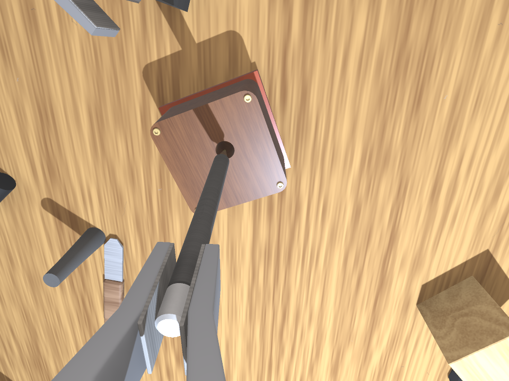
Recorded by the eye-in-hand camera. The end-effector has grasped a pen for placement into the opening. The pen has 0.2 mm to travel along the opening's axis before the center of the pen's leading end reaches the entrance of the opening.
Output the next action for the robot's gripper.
It's lined up and straight, so slide it straight in.
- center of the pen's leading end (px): (225, 150)
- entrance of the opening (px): (225, 150)
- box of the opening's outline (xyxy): [215, 141, 234, 158]
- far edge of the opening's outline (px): (222, 158)
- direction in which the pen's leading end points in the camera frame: [0.02, -0.47, 0.88]
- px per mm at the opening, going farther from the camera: 1.4
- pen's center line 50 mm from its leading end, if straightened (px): (214, 184)
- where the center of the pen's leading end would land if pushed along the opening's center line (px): (225, 150)
